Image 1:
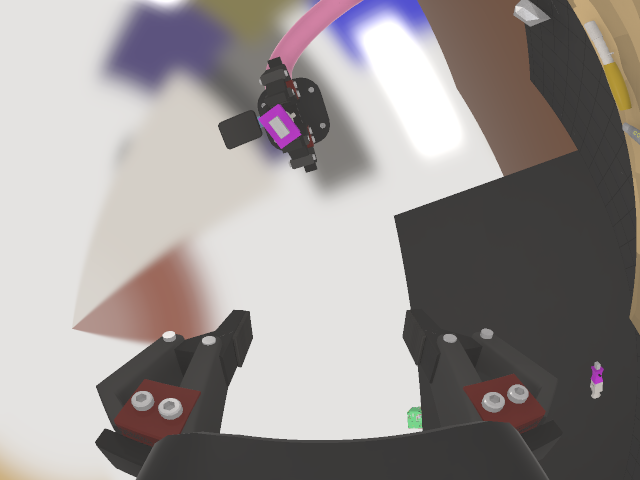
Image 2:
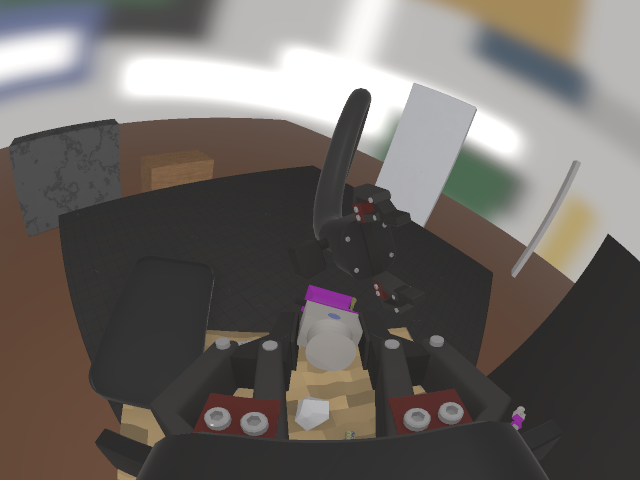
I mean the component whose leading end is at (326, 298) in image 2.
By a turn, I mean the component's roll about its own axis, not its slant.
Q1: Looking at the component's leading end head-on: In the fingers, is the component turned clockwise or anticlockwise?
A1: Anticlockwise
